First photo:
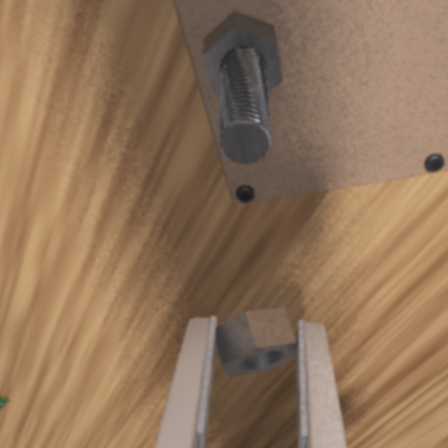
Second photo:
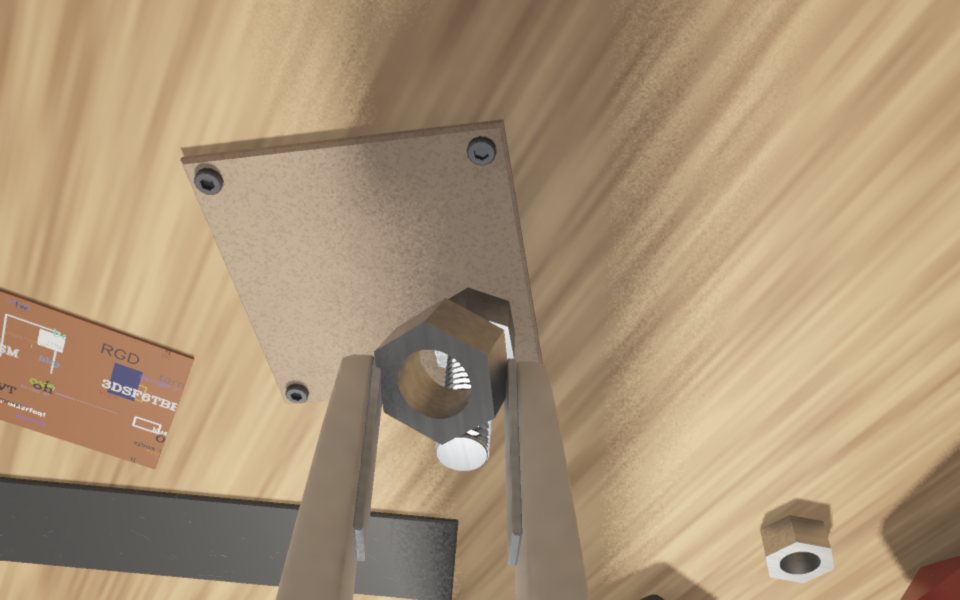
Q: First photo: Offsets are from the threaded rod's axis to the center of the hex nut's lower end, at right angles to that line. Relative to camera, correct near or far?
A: Near
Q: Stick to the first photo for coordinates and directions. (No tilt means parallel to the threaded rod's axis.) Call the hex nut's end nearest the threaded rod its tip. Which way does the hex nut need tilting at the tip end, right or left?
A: Right
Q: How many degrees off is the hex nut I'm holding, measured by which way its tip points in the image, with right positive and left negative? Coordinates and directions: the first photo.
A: -13.7°
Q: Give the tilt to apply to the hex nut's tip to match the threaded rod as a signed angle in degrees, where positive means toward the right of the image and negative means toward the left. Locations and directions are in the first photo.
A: +13.7°
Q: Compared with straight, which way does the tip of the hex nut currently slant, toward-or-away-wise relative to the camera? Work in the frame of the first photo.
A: Toward the camera
